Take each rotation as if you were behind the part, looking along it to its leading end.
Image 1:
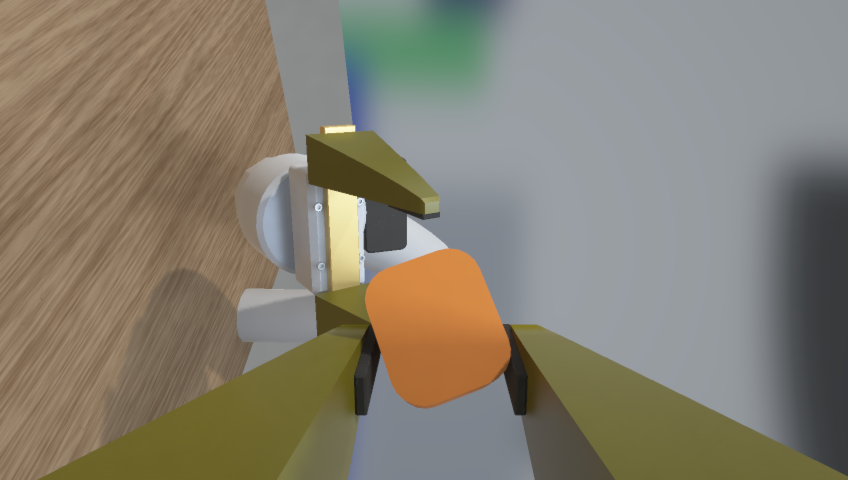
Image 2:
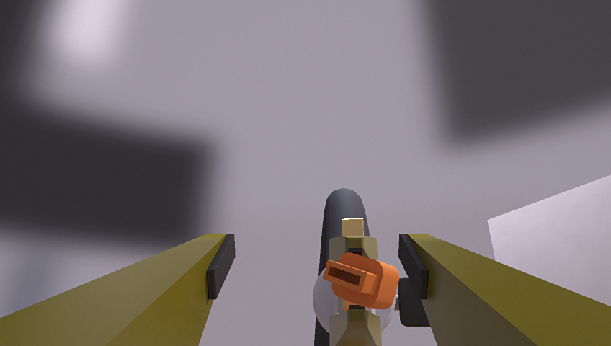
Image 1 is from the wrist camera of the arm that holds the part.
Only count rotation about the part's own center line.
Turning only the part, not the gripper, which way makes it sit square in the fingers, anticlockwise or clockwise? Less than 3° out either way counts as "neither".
Clockwise
